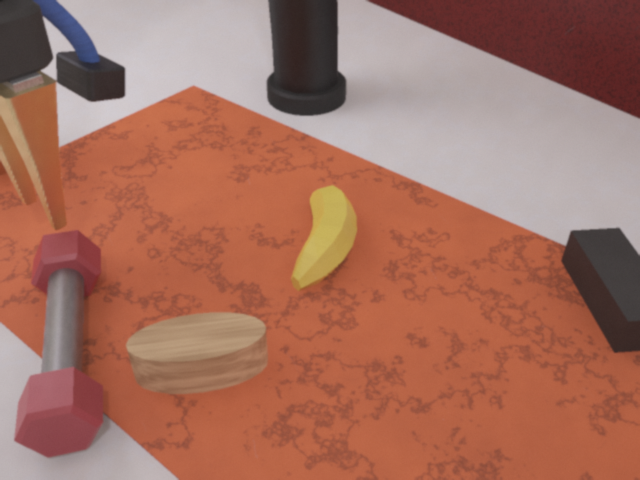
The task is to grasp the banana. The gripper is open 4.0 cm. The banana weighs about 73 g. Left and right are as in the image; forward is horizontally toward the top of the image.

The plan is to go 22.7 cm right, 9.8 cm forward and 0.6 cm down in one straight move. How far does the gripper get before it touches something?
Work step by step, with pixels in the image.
Path of the gripper's tip: (44, 214) to (338, 154)
Height above the table: 4.0 cm to 3.4 cm
Nothing is in the way.
Answer: All the way
